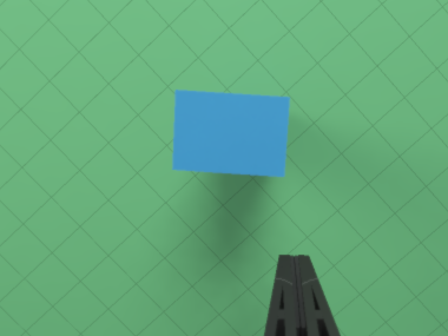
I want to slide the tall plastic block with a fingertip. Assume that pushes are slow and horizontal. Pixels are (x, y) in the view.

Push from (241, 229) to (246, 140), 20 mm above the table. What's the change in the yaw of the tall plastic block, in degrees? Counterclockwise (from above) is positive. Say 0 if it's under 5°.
0

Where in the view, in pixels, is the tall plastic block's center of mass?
(243, 130)

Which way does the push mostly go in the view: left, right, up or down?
up
